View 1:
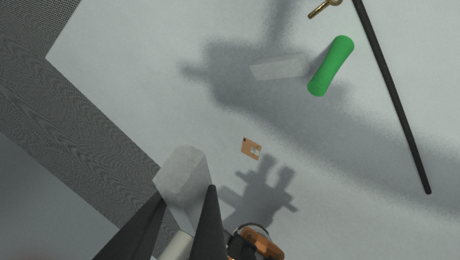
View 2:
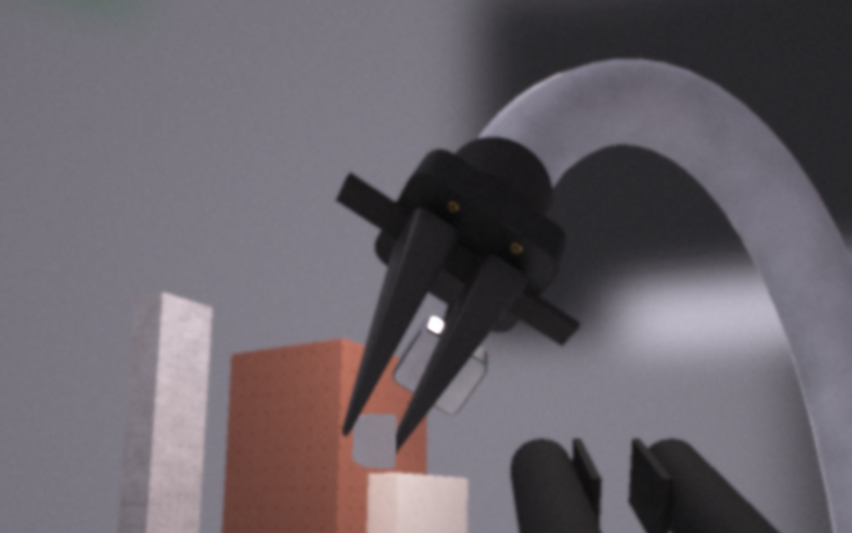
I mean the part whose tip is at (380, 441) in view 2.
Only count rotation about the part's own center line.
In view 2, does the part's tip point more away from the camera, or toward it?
toward
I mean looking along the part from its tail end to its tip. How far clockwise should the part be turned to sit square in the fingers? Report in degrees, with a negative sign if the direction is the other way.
-29
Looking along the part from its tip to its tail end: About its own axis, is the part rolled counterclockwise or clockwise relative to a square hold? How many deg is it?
29° counterclockwise
